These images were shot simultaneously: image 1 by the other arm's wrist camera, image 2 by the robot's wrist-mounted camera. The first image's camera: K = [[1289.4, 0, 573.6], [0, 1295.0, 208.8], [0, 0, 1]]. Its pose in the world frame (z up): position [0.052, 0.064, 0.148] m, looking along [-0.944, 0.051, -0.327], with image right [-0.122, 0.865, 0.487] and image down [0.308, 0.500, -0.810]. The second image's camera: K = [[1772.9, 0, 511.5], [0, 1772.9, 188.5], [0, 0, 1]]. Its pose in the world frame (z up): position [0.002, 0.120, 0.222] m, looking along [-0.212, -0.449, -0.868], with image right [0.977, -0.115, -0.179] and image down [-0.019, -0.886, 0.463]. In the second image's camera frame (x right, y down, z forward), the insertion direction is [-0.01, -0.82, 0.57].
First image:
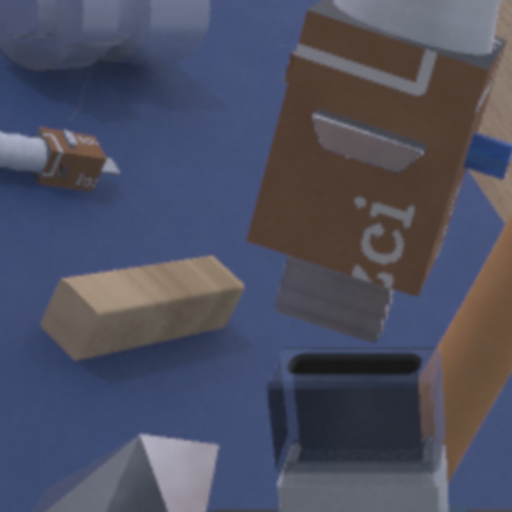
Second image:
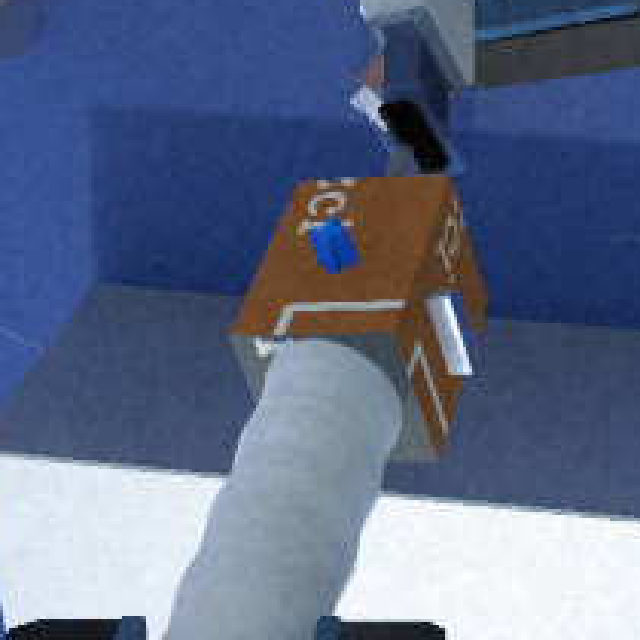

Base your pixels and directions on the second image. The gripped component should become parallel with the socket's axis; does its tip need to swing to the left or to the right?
Left
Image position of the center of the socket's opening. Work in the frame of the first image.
(354, 363)
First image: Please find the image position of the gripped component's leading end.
(326, 324)
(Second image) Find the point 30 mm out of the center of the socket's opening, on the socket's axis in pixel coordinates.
(405, 479)
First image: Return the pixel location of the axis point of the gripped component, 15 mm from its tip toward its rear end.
(379, 144)
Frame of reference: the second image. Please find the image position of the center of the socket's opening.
(415, 137)
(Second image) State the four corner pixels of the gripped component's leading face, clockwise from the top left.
(395, 145), (411, 145), (435, 222), (419, 222)
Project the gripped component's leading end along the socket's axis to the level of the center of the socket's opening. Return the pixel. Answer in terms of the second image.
(416, 153)
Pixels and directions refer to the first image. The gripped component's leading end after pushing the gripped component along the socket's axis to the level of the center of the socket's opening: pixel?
(329, 359)
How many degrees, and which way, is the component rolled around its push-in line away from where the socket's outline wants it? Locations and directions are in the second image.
4° clockwise.
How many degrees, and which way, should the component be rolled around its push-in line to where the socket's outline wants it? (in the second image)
4° counterclockwise.
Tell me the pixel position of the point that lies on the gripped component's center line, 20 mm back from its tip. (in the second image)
(350, 358)
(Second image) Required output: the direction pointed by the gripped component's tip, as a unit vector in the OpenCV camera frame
[0.19, -0.63, 0.75]
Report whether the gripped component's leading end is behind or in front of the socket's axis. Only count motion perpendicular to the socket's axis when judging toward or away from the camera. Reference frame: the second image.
Behind
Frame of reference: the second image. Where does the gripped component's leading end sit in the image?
(415, 184)
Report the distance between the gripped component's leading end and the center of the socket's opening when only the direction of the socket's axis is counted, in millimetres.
3
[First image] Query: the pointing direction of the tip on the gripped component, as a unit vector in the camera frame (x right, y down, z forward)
[-0.31, 0.90, 0.29]
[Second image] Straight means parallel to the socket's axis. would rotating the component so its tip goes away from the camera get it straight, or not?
no
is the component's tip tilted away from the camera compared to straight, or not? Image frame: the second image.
yes
